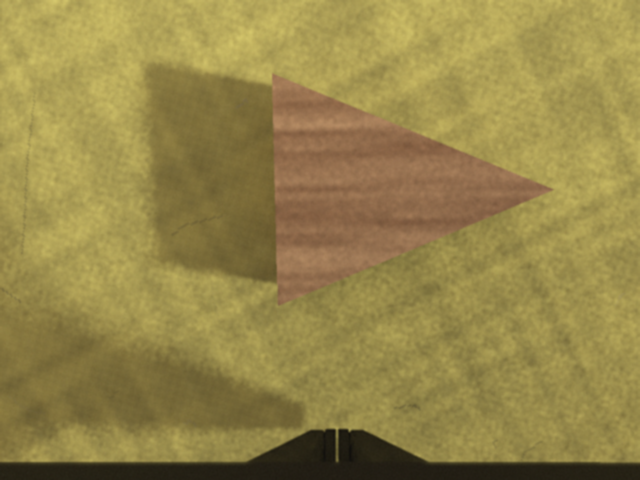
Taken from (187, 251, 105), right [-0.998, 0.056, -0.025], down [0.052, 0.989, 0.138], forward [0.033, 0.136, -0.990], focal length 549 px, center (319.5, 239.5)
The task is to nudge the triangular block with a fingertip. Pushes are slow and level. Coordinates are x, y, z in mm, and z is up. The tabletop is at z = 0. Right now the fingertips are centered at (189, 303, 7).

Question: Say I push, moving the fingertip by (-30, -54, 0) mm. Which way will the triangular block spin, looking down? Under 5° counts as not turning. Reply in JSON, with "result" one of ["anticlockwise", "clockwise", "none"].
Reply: {"result": "anticlockwise"}

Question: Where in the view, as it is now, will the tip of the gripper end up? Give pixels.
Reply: (494, 146)

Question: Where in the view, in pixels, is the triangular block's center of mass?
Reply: (364, 189)
